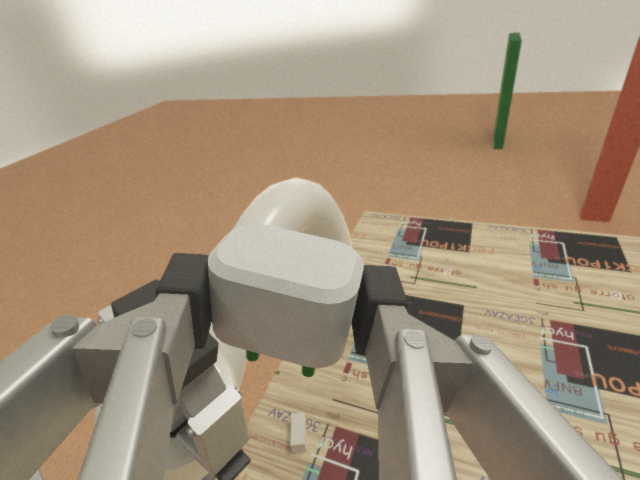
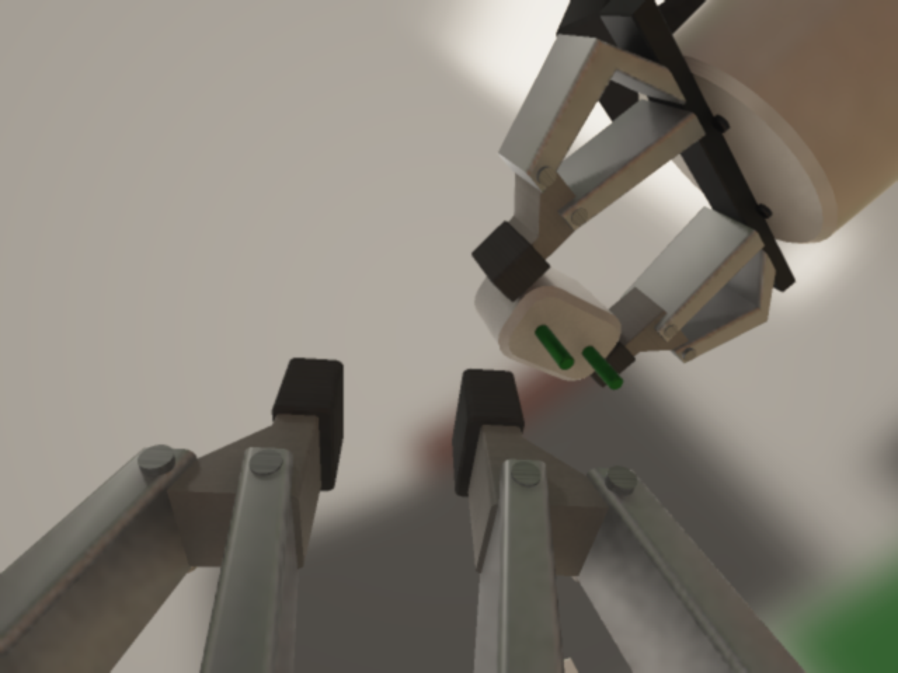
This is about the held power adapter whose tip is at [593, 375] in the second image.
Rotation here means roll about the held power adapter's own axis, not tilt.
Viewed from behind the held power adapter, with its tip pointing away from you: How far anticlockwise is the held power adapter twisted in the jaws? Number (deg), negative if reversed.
-16
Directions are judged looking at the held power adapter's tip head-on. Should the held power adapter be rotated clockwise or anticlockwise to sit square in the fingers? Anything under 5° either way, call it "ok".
clockwise
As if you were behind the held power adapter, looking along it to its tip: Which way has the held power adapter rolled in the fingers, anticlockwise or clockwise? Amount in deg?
clockwise, 16°
